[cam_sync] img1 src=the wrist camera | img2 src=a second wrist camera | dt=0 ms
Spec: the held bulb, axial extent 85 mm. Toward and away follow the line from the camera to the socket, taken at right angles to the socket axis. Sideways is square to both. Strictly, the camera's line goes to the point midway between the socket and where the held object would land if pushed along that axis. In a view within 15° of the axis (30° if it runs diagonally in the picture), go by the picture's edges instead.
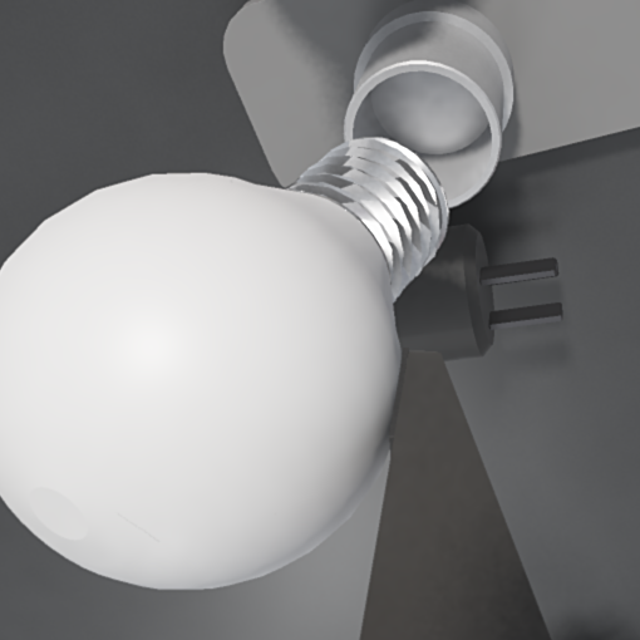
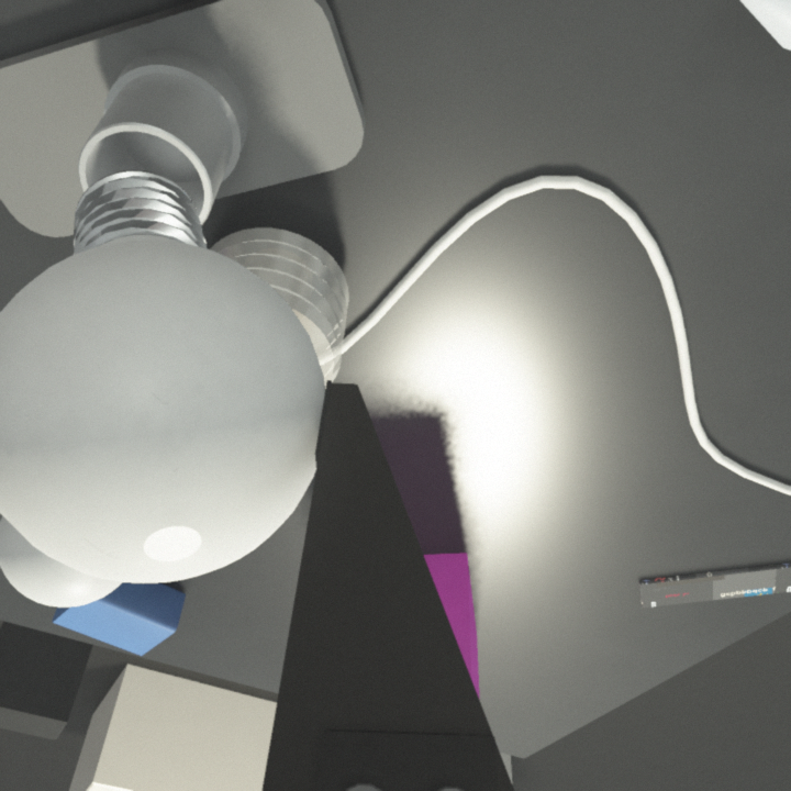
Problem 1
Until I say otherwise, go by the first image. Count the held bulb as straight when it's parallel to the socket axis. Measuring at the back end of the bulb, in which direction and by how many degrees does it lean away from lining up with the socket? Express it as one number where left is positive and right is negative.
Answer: +18°

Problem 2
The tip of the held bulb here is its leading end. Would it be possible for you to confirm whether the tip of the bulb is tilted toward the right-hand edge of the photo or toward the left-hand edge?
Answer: It is tilted toward the right-hand edge.

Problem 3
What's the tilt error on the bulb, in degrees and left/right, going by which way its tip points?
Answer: 18° right

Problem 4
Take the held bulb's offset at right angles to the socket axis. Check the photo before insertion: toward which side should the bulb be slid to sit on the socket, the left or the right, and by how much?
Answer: The right, 4 mm

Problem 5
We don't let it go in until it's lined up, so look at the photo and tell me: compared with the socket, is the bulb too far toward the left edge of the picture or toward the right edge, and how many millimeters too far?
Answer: Toward the left edge, 4 mm

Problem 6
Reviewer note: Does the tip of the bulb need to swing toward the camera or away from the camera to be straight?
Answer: The tip needs to swing 5° away from the camera.

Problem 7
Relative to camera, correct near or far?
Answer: Near

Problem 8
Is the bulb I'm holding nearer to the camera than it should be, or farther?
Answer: It's farther than it should be.
